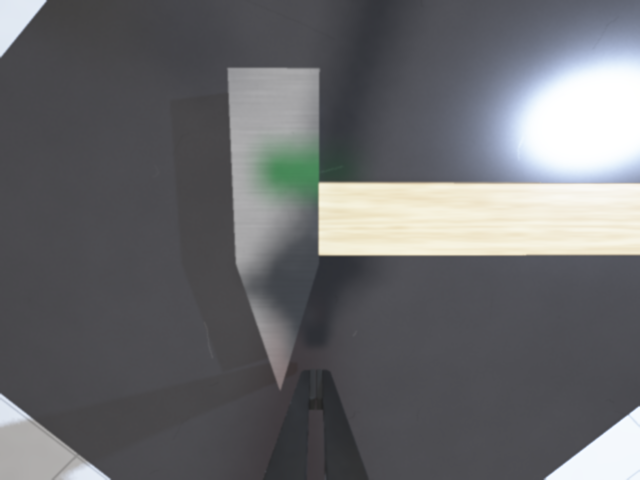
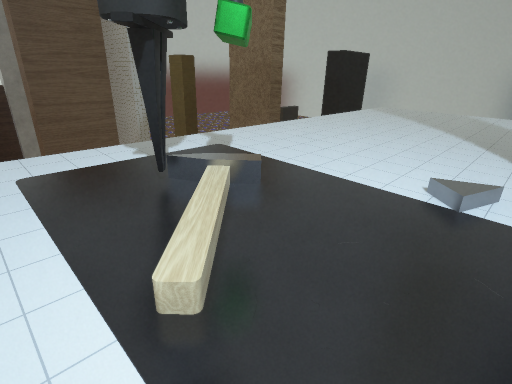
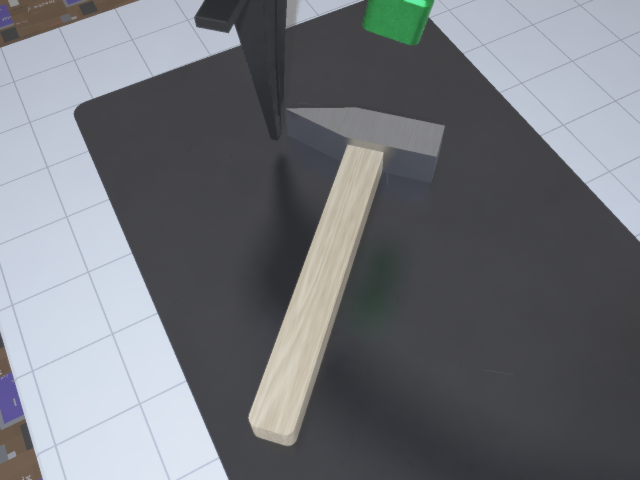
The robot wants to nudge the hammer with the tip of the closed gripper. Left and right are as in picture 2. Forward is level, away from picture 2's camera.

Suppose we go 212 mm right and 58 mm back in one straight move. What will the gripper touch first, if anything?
The hammer
